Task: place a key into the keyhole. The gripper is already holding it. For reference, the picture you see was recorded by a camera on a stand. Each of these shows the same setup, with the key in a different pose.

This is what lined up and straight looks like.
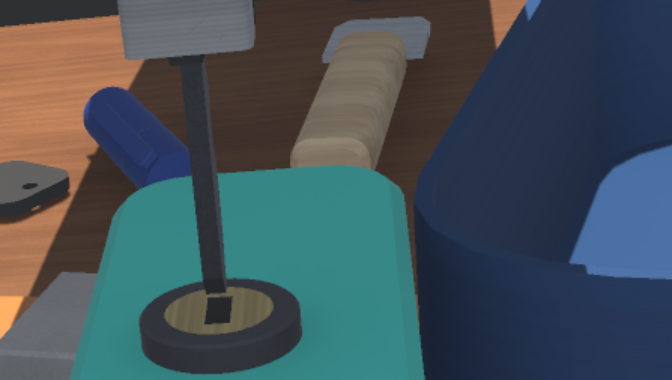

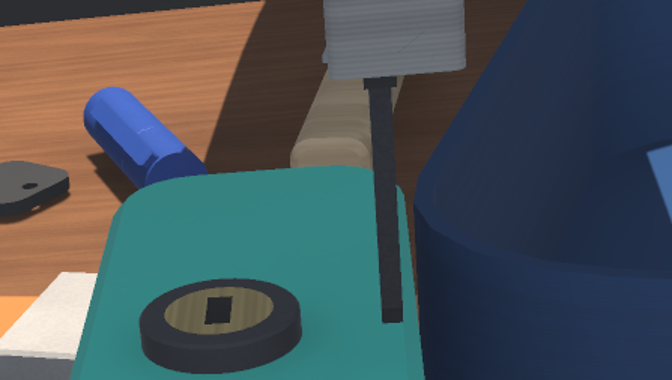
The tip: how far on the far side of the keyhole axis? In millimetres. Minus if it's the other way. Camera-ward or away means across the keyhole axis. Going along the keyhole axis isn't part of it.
-6.5
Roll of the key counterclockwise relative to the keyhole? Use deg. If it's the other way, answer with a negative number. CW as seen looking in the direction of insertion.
0
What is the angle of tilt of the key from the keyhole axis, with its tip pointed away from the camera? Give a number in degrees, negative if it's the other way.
0
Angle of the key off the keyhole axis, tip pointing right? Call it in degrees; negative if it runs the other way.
0
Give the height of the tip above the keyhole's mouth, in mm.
0.2

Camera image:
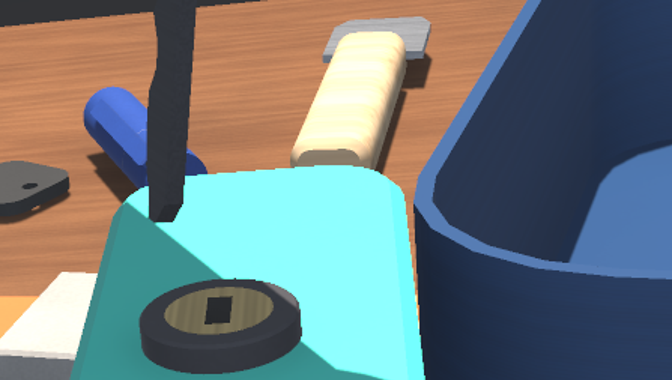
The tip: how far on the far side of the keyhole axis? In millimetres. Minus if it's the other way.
1.9
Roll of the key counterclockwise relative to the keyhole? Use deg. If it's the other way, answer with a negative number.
27
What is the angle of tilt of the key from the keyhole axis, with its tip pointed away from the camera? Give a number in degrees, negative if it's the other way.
-4
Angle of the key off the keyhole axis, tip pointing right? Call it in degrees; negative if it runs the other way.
-10
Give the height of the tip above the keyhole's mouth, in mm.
11.5
